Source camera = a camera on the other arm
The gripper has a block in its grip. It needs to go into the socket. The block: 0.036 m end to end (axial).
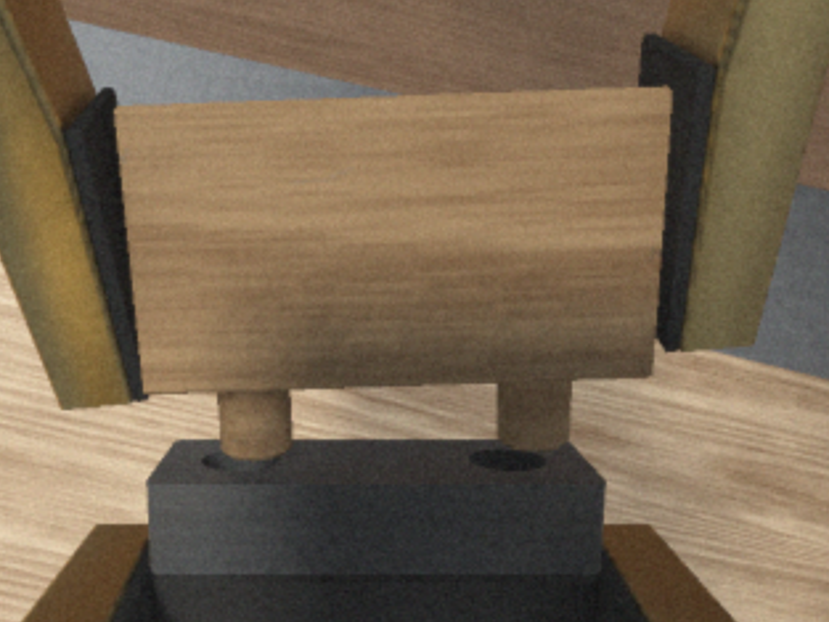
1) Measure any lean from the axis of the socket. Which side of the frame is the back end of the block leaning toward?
Left
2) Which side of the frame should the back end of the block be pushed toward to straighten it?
Right
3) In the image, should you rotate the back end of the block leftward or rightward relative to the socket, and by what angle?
Rightward, 2°
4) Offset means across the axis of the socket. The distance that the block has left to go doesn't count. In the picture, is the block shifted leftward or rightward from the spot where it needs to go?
It's shifted rightward.
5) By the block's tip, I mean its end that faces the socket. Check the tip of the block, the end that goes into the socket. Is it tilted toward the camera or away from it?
Away from it
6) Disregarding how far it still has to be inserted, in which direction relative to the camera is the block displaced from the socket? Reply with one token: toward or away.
toward
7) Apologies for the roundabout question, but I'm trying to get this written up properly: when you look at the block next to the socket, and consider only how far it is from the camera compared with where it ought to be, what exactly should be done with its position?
Move it farther from the camera
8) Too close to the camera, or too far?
Too close.
